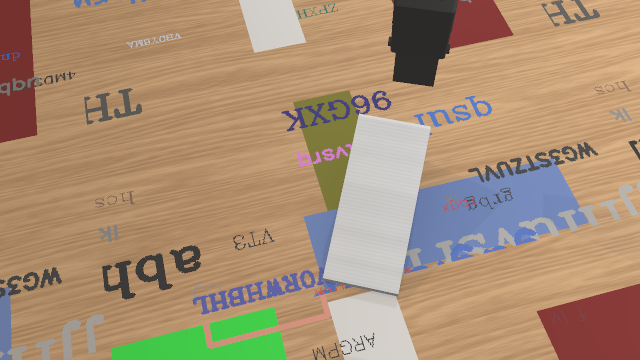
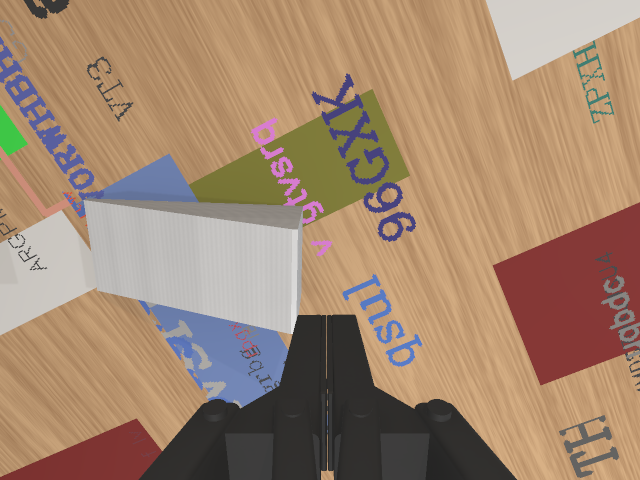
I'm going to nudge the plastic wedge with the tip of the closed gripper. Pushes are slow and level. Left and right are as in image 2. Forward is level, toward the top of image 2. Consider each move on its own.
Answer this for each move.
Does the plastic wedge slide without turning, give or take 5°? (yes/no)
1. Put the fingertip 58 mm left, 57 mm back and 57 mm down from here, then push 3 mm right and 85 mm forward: no
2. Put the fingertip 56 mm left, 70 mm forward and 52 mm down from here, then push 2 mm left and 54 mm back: no
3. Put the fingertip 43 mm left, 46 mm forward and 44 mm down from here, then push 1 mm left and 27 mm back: yes
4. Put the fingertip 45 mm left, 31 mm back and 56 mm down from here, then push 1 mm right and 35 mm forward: yes
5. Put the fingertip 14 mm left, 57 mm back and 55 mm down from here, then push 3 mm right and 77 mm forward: no
